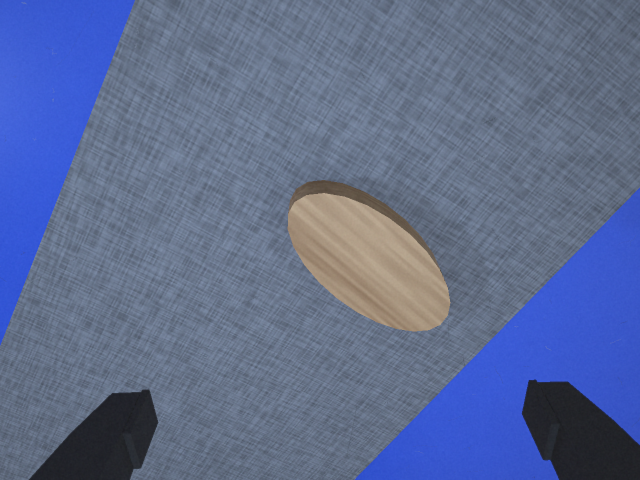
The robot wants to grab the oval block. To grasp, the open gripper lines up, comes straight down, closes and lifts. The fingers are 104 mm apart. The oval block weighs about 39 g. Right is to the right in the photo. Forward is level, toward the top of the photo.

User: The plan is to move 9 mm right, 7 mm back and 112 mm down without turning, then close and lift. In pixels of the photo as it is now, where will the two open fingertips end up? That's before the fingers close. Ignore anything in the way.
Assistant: [245, 243] and [457, 236]

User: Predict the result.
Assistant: It's held firmly, and lifts cleanly.

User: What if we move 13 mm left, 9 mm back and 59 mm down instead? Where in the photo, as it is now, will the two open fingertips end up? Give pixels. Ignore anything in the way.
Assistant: [171, 310] and [434, 302]
